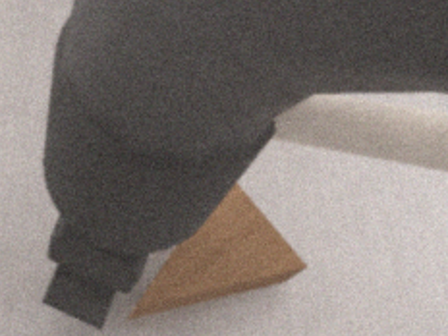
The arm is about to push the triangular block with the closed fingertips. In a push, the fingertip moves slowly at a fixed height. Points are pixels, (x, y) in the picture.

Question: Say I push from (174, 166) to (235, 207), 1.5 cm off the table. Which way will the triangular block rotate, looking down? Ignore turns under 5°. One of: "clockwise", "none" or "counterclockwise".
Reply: clockwise
